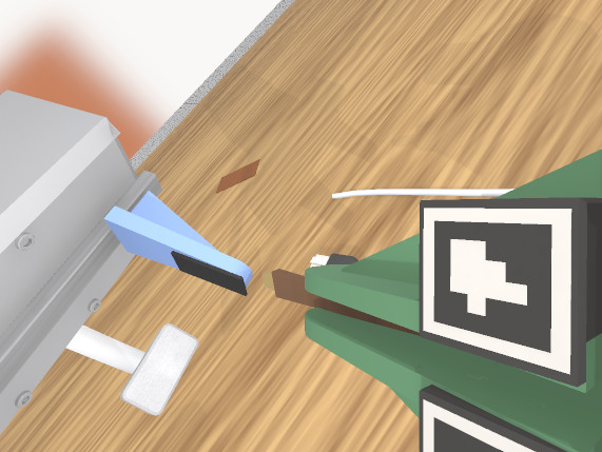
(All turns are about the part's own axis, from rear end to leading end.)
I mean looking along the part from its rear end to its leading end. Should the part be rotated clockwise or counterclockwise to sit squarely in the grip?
Clockwise
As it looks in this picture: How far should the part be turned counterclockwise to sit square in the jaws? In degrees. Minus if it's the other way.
-12.0
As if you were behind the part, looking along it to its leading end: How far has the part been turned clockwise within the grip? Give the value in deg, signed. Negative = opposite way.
-12.0
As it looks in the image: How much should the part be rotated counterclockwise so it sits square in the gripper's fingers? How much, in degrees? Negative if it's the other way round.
-12.0
